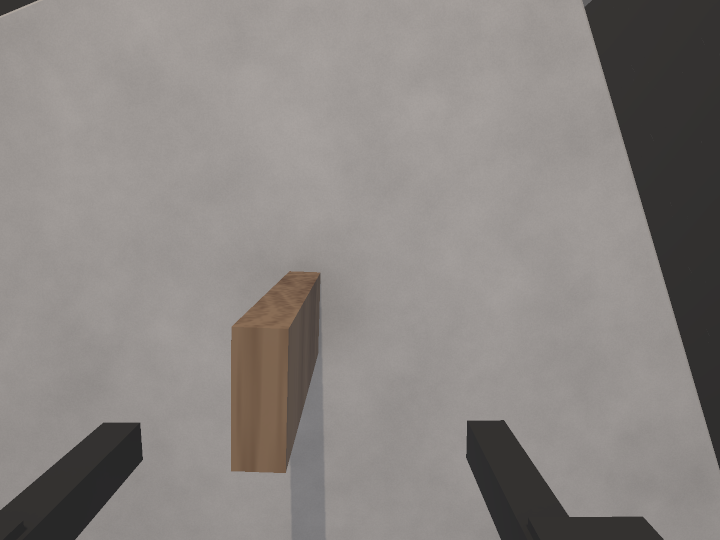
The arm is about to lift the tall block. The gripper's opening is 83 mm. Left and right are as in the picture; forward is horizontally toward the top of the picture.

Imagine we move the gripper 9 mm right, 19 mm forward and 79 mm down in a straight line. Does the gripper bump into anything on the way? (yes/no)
no
